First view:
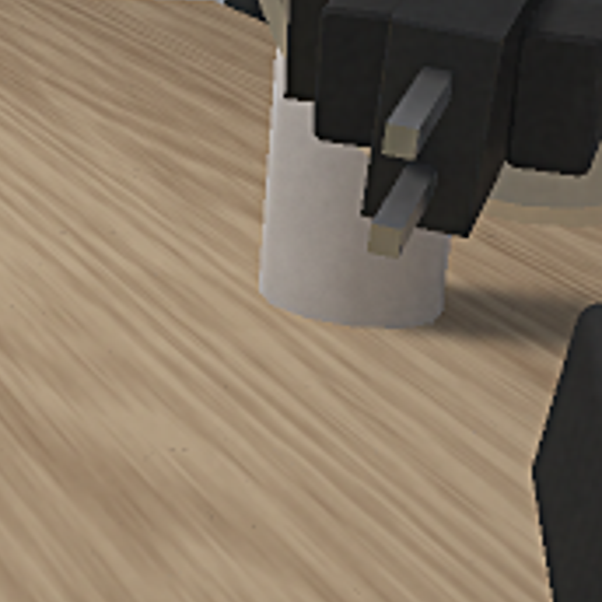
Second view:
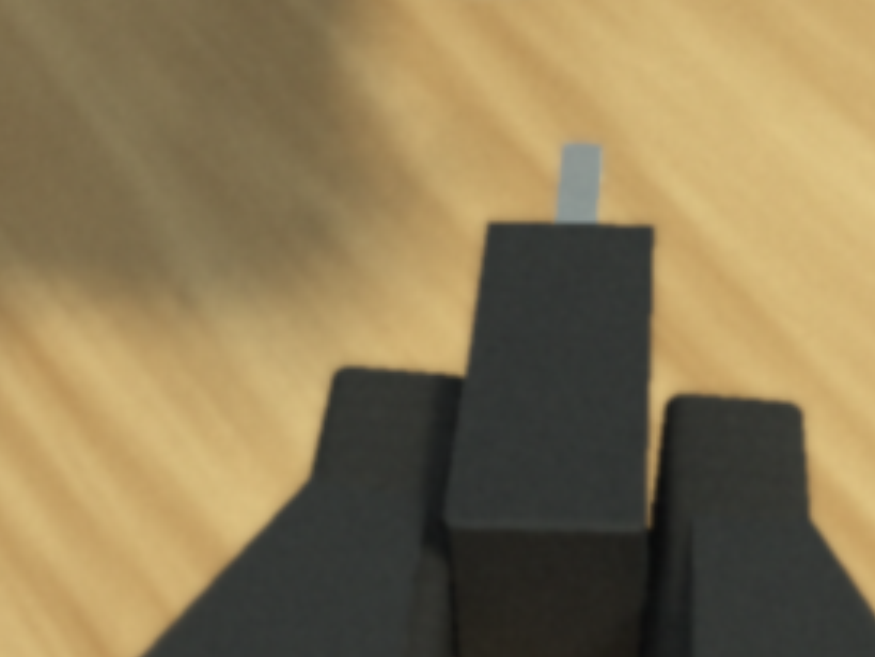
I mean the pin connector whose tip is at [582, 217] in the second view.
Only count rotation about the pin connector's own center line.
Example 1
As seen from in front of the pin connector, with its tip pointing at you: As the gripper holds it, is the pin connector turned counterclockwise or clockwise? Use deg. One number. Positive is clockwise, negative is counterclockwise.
+4
